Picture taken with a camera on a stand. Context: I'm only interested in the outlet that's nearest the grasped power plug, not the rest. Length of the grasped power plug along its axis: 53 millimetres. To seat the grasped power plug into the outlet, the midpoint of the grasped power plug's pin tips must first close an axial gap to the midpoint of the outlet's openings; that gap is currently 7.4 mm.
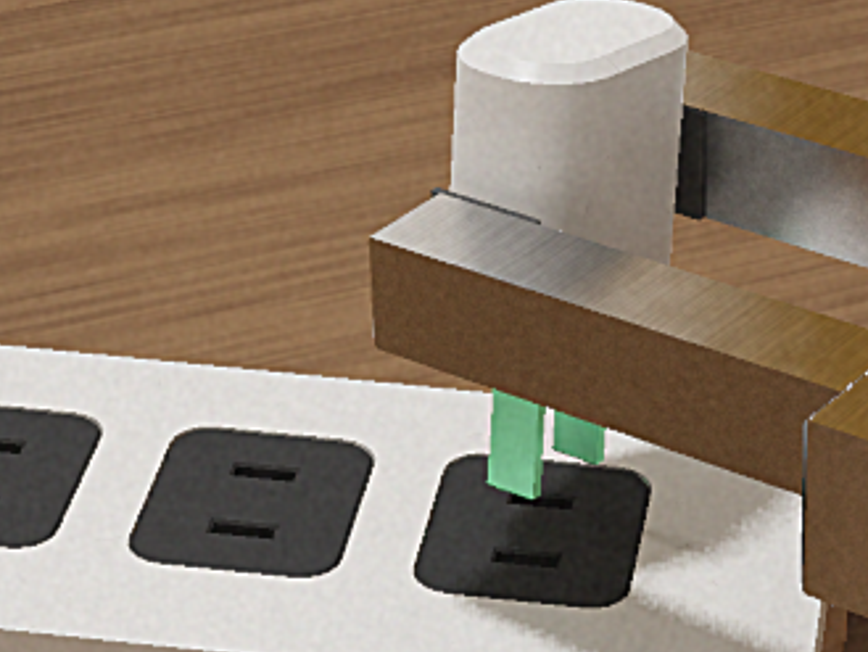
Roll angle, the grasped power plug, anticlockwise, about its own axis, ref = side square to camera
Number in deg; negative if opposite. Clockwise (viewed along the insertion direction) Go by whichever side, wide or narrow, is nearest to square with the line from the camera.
-34
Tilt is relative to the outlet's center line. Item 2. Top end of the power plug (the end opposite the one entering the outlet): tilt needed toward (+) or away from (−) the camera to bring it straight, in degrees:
7°
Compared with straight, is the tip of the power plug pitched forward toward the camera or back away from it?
The tip is pitched forward toward the camera.
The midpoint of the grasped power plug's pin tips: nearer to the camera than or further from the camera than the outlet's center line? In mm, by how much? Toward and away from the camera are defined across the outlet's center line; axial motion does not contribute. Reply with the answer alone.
nearer, 0.2 mm
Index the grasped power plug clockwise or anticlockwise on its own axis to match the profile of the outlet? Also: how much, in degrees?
anticlockwise, 28 degrees
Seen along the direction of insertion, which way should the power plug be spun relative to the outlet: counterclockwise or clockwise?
It should be spun counterclockwise.
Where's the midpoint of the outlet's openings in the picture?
(534, 528)
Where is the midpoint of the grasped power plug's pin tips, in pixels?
(545, 474)
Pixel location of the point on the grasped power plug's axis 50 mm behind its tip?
(573, 56)
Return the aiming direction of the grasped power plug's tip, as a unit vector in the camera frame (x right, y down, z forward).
[-0.06, 0.90, 0.43]
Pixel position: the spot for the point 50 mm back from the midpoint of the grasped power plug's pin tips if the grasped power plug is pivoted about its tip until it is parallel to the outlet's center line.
(561, 76)
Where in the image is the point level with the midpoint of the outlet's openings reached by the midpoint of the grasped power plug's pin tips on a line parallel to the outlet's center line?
(543, 529)
